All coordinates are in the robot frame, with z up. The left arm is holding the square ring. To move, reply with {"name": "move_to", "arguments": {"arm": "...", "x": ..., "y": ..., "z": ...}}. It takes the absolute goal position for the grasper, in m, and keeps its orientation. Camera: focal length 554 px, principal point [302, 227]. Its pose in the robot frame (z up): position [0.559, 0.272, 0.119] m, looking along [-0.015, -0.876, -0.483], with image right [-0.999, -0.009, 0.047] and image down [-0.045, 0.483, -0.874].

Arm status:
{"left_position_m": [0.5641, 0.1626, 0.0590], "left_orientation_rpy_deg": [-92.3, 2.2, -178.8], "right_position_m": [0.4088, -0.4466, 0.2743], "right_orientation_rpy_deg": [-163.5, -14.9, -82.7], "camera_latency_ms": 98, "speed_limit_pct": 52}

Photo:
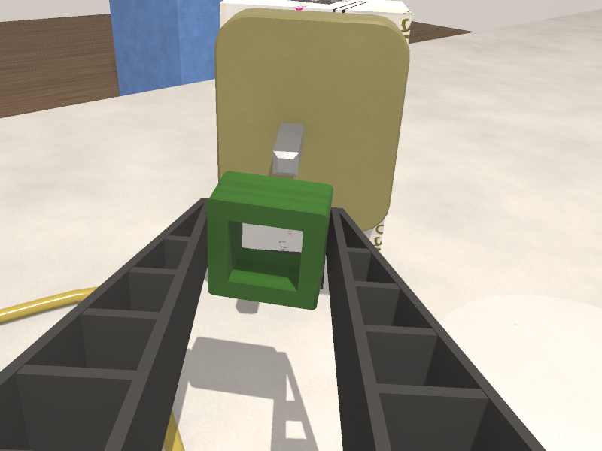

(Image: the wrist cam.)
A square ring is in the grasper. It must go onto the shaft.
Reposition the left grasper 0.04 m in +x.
{"name": "move_to", "arguments": {"arm": "left", "x": 0.6041, "y": 0.1626, "z": 0.0590}}
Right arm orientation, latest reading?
[-163.5, -14.9, -82.7]
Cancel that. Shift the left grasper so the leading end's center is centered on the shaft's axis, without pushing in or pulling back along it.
{"name": "move_to", "arguments": {"arm": "left", "x": 0.5635, "y": 0.1626, "z": 0.0672}}
